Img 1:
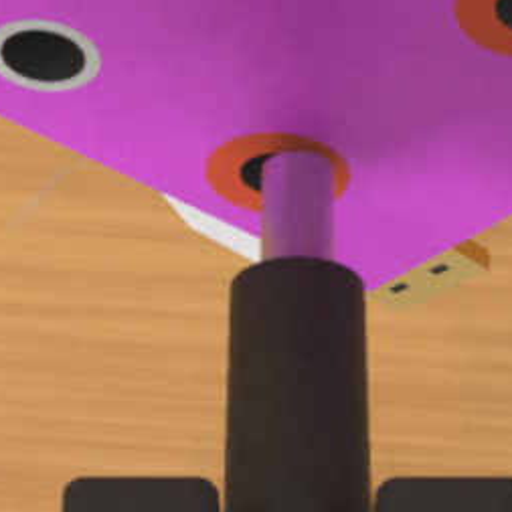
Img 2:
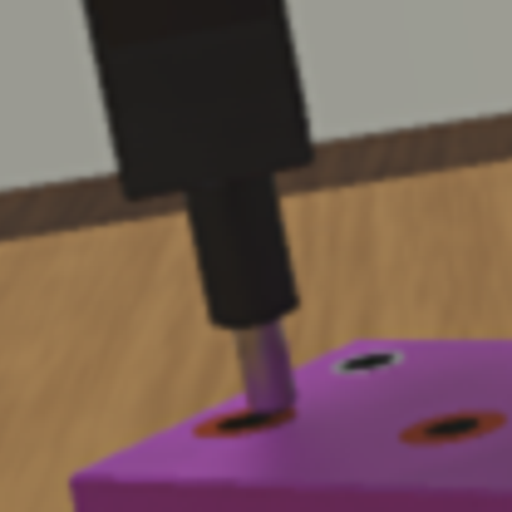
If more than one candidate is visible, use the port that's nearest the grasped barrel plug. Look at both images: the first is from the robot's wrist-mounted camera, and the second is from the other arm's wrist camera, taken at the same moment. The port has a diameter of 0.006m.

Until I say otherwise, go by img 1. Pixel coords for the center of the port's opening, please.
[277, 174]

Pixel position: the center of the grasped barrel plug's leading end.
[297, 162]

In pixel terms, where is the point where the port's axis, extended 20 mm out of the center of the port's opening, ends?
[263, 408]

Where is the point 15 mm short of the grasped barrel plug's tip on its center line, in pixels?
[297, 340]

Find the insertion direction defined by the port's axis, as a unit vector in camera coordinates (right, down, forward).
[0.04, -0.76, 0.64]

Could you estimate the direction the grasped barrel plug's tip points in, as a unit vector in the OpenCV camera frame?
[0.00, -0.78, 0.62]

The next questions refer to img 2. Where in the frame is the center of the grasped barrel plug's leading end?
[274, 410]

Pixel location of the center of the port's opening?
[244, 422]

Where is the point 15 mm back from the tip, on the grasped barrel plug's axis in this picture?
[247, 277]

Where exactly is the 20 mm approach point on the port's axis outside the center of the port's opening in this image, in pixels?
[213, 243]

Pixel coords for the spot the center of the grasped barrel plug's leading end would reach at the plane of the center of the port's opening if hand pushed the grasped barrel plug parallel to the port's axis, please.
[276, 420]

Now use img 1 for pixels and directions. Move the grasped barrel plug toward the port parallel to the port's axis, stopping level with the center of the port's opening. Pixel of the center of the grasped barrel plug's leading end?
[298, 149]

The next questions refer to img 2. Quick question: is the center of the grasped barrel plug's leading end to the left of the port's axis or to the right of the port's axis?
right

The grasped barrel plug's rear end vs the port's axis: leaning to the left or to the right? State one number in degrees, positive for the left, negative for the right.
+1.8

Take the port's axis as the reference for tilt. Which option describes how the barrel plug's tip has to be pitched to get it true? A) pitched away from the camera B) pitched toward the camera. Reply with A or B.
B

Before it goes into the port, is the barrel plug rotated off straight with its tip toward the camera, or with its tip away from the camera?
It's rotated with its tip away from the camera.

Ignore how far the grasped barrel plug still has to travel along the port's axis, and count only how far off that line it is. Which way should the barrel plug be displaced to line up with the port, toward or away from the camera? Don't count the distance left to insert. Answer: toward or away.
away
